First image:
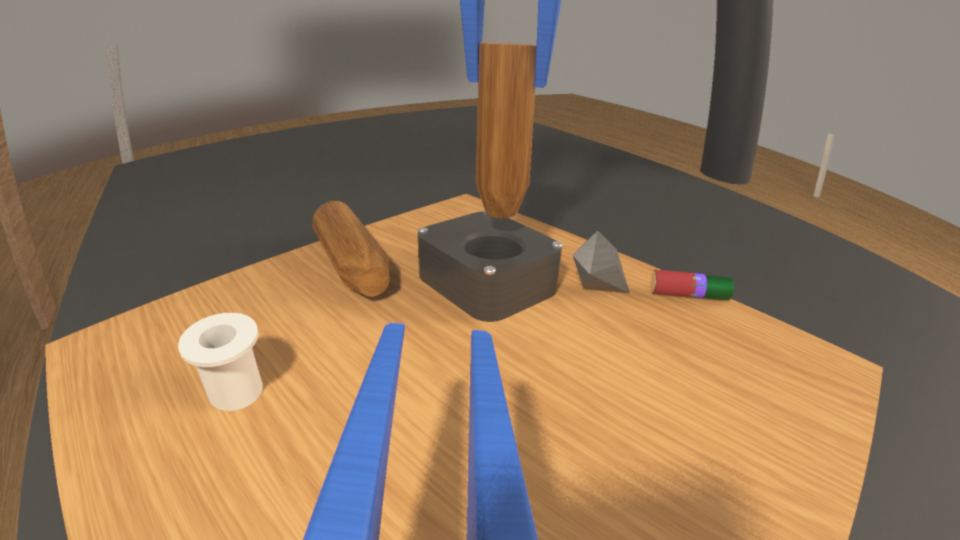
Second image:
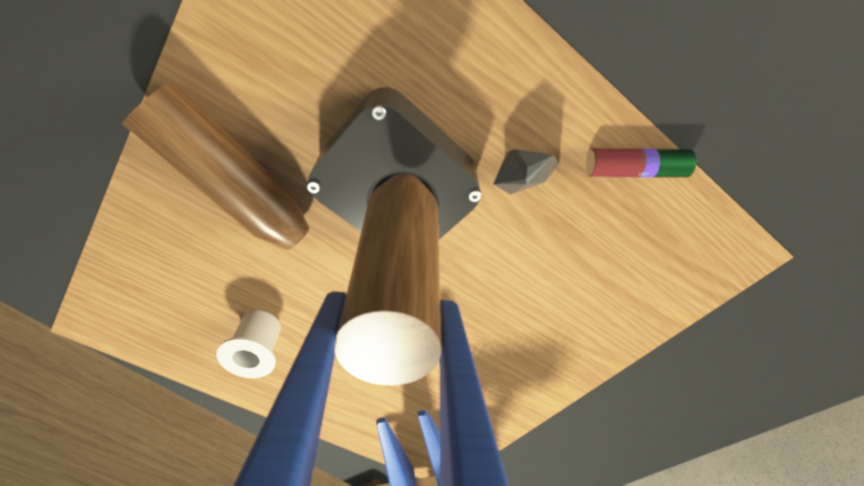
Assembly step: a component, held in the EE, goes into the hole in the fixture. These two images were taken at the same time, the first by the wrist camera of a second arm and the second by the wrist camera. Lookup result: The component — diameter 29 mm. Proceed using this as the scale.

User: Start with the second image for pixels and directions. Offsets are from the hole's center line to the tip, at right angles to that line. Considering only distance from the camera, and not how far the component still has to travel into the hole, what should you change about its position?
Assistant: Move it farther from the camera
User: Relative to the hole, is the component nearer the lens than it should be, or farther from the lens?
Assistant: Nearer
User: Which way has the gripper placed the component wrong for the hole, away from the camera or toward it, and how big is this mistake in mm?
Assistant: Toward the camera, 14 mm.
